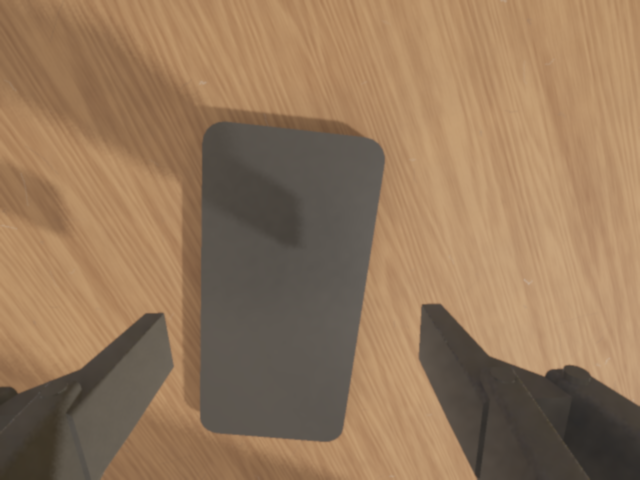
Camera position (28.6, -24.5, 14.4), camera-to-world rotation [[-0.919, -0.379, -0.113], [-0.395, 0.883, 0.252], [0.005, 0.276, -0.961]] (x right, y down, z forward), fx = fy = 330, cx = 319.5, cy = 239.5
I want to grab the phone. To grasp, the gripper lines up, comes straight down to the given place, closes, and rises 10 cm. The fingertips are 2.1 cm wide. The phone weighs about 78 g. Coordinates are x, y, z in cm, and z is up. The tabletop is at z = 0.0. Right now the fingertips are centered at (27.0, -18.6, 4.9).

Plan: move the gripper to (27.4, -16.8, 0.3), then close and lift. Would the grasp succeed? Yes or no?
Yes

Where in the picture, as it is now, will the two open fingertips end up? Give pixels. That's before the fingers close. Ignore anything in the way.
(192, 314) and (365, 309)

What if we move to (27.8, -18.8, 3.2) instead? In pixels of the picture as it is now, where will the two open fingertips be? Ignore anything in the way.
(168, 305) and (389, 297)

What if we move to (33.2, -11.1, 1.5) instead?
(25, 384) and (201, 378)
